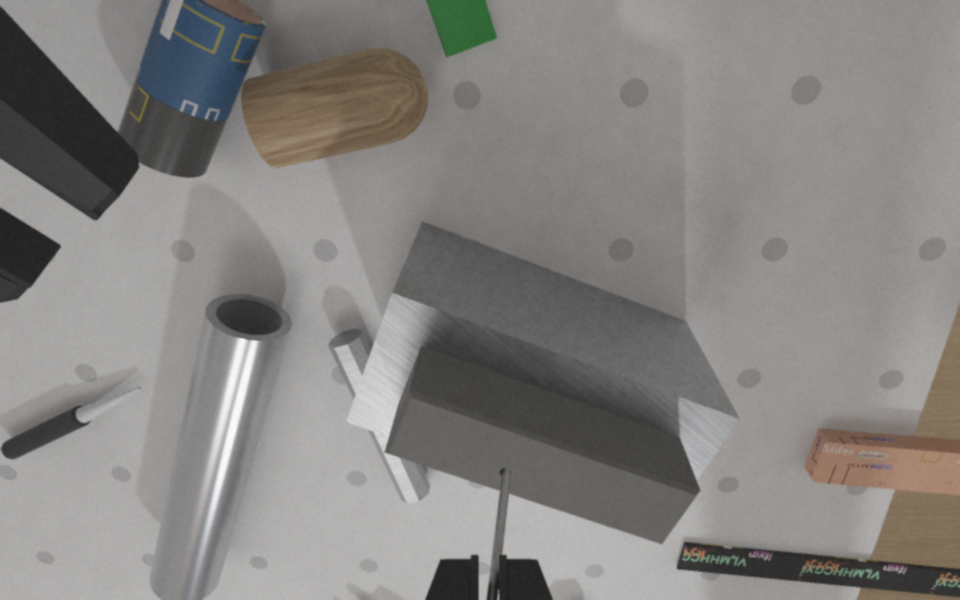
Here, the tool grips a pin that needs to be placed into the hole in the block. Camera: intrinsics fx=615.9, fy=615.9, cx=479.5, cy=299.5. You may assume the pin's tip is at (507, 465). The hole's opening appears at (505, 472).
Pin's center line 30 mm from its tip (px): (492, 596)
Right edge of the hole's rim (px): (510, 472)
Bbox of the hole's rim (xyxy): [500, 468, 510, 476]
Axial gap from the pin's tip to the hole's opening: 8.8 mm
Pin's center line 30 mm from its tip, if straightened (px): (506, 576)
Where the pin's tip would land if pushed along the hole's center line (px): (507, 441)

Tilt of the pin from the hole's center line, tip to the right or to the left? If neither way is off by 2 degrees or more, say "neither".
Right

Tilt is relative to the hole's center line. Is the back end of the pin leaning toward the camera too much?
No

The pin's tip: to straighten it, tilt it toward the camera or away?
Away, by 12°.

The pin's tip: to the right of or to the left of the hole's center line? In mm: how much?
Right, 0.5 mm

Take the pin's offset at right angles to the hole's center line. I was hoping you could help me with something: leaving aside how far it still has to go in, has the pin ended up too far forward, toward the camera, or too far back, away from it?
forward

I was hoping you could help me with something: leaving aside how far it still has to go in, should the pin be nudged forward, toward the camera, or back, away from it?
back
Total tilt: 13 degrees
